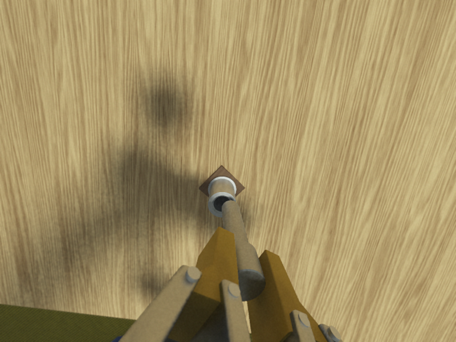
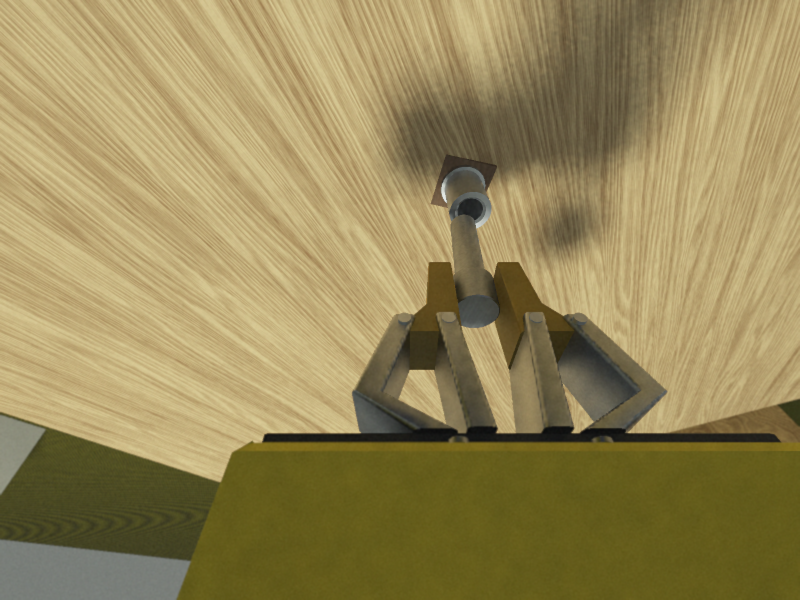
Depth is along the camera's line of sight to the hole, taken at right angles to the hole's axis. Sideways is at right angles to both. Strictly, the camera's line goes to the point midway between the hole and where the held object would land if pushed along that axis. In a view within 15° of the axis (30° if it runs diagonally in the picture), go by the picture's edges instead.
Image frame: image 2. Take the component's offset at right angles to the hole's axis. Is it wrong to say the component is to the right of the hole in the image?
Yes
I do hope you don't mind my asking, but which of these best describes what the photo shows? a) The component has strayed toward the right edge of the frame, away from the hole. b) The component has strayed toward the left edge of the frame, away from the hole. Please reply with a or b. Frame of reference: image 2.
b
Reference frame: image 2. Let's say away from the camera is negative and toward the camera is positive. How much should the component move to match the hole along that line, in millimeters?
+2 mm
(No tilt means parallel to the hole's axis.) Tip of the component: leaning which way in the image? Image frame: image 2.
Right
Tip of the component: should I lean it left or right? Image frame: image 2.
Left.
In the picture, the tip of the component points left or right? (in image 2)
right
